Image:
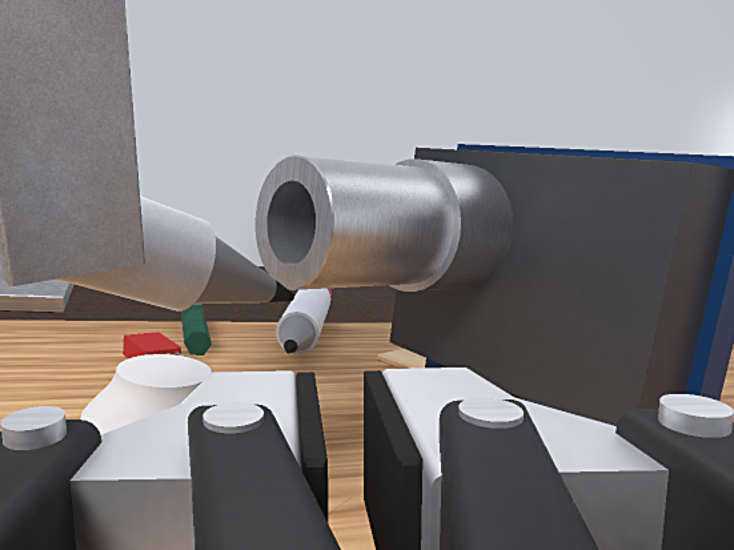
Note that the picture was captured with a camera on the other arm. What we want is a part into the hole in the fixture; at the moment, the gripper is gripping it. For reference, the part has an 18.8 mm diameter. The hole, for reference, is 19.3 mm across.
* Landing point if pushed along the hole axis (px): (298, 296)
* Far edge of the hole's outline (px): (266, 225)
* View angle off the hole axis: 55°
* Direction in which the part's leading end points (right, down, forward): [0.77, 0.26, 0.58]
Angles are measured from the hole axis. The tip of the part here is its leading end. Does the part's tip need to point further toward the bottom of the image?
No
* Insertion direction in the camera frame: [0.83, -0.03, 0.56]
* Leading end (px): (291, 297)
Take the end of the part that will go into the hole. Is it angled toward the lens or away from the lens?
Away from the lens
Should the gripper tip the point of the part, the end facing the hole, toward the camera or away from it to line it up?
Toward the camera
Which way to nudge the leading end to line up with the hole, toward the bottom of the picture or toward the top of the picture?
Up
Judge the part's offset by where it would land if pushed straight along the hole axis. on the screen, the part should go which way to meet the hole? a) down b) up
b
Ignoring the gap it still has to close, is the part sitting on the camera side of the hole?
Yes
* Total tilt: 17°
